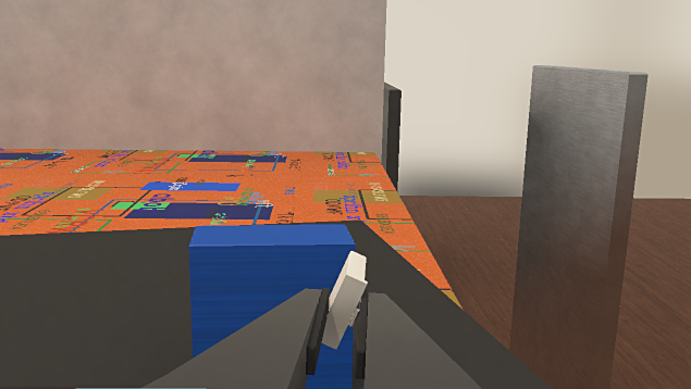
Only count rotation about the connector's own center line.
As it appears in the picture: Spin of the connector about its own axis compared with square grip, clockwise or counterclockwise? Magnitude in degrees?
21° clockwise
